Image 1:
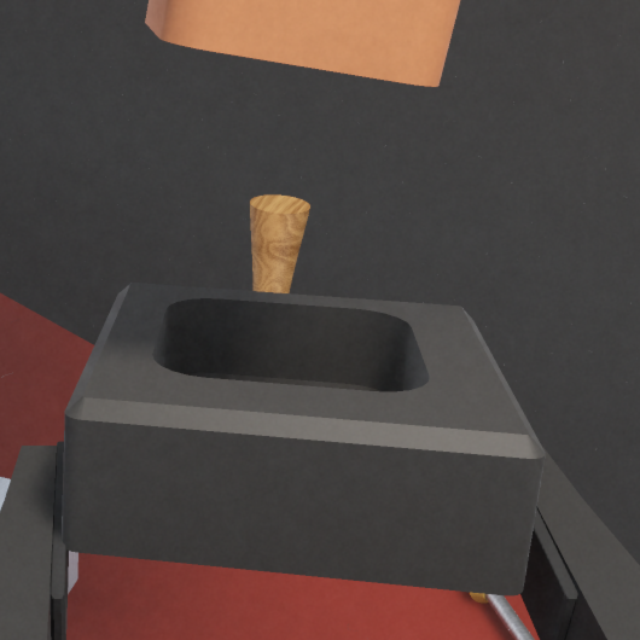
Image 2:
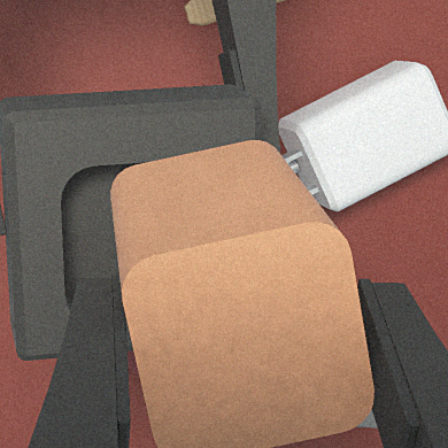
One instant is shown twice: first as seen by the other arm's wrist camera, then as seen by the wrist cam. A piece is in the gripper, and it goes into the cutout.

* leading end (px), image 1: (281, 51)
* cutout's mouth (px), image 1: (288, 339)
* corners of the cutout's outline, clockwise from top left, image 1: (170, 295), (406, 312), (436, 396), (147, 372)
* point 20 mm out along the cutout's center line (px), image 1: (303, 165)
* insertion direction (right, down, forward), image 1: [-0.03, 0.95, 0.31]
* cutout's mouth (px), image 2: (145, 242)
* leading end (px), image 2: (208, 235)
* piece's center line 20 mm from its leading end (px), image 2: (225, 281)
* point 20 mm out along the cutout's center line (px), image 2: (168, 279)
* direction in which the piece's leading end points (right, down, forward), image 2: [-0.04, -0.25, 0.97]
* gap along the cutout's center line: 32.7 mm
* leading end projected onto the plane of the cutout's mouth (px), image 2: (162, 181)
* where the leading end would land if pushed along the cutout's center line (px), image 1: (256, 369)
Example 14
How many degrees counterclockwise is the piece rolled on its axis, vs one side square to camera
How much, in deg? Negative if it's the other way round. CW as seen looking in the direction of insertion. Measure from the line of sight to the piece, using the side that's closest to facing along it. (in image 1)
12
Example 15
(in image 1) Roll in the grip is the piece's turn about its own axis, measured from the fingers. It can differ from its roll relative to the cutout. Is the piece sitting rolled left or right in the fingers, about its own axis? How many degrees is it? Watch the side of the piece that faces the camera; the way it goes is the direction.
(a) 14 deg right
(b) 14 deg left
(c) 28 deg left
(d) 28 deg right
a
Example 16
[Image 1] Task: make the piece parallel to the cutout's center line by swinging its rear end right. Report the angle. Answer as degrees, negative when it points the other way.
-7
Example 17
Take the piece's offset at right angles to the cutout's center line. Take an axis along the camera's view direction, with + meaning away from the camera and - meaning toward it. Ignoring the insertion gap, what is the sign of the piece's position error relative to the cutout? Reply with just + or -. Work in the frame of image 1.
-
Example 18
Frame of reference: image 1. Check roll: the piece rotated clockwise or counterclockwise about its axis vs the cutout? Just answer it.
counterclockwise
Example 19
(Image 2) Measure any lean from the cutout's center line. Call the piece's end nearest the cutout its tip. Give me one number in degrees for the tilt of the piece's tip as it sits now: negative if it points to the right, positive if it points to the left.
-7°
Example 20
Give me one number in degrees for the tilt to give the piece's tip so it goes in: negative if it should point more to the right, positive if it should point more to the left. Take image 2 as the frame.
+7°
